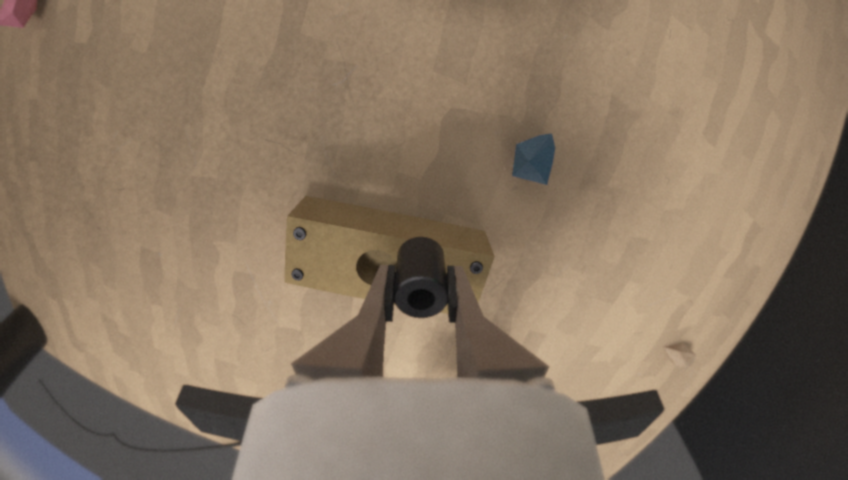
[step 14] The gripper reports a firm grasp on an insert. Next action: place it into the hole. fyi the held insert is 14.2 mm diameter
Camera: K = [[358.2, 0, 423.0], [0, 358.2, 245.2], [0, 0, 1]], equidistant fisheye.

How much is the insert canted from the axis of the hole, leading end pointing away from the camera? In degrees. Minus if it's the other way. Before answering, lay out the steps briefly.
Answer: Leading end at (420, 256)
10 mm back along its center line: (420, 276)
If it were straight, that would be at (420, 273)
The difference has a component of 3.0 px away from the camera
At about 3.1 px/mm, that's 3.0 / 3.1 = 1.0 mm
Its rear end leans asin(1.0 / 10) = 6° that way, so its leading end points towards the camera
Answer: -6
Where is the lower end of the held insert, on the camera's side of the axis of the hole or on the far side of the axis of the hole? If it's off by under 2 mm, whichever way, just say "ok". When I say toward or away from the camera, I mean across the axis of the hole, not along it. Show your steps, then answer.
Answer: Leading end at (420, 256), hole at (376, 268)
Gap along the axis ≈ 17.7 mm
Pushed straight in, it lands at (420, 232)
Its miss has a component of 41.4 px towards the camera
Scale that way ≈ 2.51 px/mm
Offset = 41.4 / 2.51 = 16.5 mm
Answer: Camera's side
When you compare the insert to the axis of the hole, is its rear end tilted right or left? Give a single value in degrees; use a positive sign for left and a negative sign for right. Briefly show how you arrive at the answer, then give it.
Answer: Leading end at (420, 256)
10 mm back along its center line: (420, 276)
If it were straight, that would be at (420, 273)
The difference has a component of 0.7 px right
At about 3.61 px/mm, that's 0.7 / 3.61 = 0.2 mm
Its rear end leans asin(0.2 / 10) = 1° that way, so its leading end points left
Answer: -1
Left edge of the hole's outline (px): (355, 266)
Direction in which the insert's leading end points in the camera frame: [-0.01, -0.53, 0.85]
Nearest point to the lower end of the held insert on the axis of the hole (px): (370, 296)
